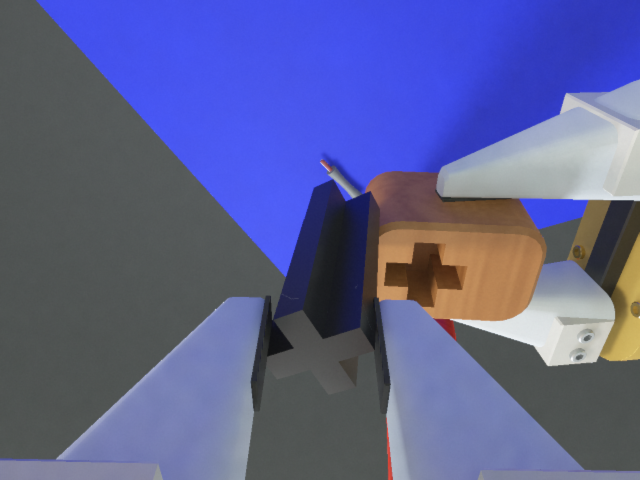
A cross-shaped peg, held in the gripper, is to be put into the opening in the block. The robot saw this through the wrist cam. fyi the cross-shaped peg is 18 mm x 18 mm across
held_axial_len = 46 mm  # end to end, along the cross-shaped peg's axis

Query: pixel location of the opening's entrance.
(424, 276)
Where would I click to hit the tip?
(341, 213)
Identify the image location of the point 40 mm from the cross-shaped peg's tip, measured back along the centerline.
(321, 328)
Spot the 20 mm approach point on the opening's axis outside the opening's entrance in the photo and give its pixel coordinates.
(435, 329)
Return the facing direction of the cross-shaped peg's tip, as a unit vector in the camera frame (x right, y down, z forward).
[0.12, -0.53, 0.84]
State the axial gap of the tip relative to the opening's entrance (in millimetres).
0.6 mm
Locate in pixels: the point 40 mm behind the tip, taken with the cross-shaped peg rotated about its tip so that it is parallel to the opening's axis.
(333, 329)
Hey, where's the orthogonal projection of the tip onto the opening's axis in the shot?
(425, 277)
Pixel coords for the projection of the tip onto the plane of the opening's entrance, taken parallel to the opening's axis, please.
(341, 212)
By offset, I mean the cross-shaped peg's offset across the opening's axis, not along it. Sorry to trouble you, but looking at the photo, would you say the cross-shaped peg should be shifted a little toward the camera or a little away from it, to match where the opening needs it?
away
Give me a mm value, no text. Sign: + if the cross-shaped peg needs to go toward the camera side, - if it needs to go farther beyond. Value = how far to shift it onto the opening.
-21.0
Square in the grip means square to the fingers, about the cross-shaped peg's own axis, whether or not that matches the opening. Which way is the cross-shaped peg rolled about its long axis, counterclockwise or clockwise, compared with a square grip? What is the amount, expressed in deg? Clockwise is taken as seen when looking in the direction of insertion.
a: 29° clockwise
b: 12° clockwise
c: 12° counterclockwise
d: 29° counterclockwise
d
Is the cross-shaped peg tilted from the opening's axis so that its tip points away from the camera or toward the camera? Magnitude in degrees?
Away, 1°
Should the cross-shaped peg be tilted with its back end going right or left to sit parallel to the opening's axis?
Right
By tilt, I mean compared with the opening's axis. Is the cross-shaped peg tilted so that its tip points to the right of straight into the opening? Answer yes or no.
yes
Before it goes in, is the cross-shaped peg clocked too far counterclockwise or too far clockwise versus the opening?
counterclockwise
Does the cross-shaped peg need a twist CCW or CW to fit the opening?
It needs a 29° twist CW.
